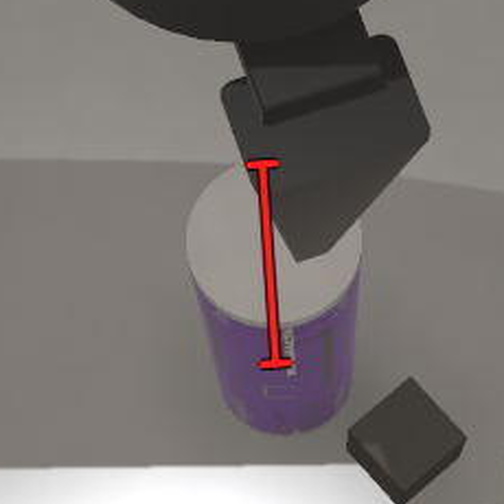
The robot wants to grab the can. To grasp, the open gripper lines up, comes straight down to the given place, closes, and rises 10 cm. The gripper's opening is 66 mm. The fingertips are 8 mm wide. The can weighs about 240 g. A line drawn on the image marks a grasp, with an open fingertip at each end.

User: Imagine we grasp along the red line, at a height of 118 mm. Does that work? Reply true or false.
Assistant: true
